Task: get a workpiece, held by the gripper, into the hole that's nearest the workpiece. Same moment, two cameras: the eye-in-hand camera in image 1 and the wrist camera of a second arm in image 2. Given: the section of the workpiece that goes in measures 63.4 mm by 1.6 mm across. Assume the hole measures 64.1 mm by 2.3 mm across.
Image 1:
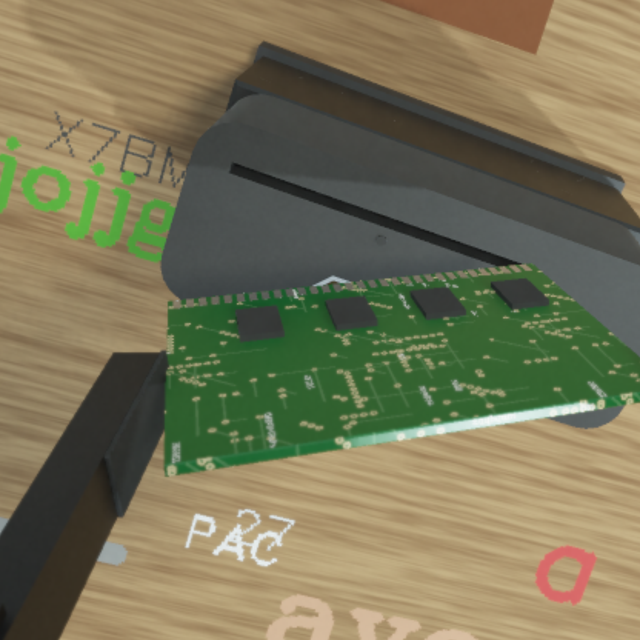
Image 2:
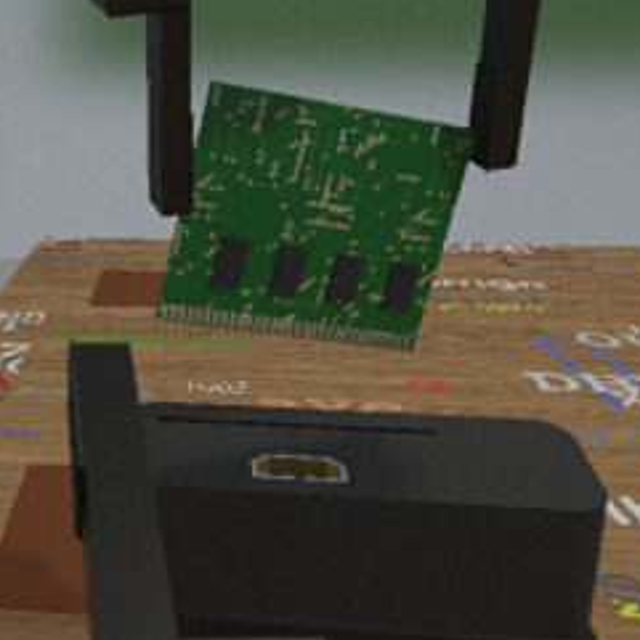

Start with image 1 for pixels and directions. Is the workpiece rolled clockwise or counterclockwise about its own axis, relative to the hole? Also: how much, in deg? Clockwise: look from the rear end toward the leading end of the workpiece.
21 degrees counterclockwise
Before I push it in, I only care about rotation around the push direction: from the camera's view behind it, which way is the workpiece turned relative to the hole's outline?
Counterclockwise
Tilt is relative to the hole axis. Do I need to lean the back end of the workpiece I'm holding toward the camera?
No.
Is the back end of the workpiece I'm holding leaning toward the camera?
Yes.
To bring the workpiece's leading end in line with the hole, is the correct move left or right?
right
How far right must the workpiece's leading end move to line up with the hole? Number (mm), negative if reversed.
4
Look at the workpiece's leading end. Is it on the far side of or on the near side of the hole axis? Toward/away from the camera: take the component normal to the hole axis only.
far side
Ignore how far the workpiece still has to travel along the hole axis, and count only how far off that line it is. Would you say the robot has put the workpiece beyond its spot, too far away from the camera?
Yes
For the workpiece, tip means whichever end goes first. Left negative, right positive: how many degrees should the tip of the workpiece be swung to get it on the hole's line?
13°
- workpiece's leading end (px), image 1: (360, 285)
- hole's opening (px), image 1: (388, 222)
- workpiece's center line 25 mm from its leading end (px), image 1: (391, 340)
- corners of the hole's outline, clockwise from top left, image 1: (234, 162), (536, 268), (531, 278), (230, 173)
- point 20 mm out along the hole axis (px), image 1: (385, 256)
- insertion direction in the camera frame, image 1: [-0.07, -0.34, 0.94]
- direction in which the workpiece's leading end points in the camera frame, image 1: [-0.30, -0.30, 0.90]
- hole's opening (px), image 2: (293, 425)
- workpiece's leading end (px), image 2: (287, 335)
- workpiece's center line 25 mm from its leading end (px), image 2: (315, 229)
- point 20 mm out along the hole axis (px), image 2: (297, 347)
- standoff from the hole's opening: 25 mm
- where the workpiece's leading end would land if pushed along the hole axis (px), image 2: (282, 434)
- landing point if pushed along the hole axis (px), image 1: (367, 239)
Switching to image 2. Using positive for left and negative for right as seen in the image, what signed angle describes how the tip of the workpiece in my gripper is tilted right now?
12°
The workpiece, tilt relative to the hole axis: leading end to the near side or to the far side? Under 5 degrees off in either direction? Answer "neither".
near side
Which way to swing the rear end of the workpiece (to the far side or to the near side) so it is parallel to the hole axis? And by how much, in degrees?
7 degrees to the near side
